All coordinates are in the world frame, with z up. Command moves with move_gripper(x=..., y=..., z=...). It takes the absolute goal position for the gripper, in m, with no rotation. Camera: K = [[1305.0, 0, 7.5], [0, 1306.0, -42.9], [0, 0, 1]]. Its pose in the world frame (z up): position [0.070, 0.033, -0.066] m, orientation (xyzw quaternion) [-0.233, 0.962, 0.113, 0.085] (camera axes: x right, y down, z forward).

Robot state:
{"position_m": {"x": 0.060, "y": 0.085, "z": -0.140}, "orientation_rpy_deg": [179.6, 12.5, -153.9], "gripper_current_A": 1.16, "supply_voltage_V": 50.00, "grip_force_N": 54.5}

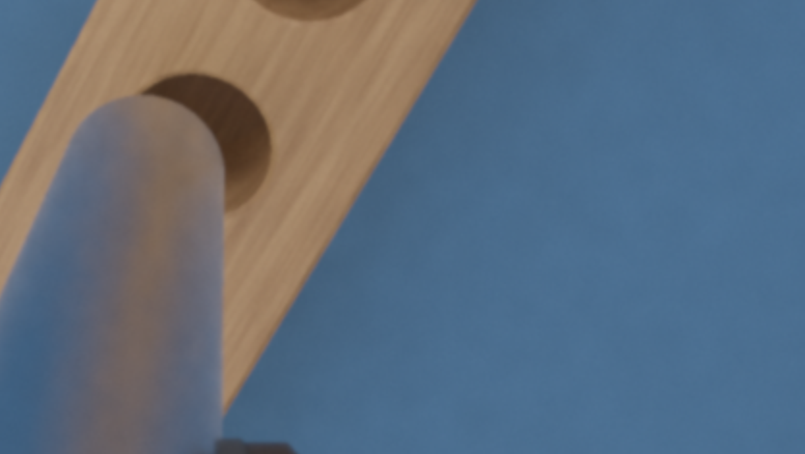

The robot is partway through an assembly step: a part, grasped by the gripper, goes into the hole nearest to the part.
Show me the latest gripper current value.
1.16 A

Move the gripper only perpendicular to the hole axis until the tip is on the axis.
move_gripper(x=0.055, y=0.085, z=-0.140)

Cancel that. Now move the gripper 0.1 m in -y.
move_gripper(x=0.060, y=-0.015, z=-0.140)
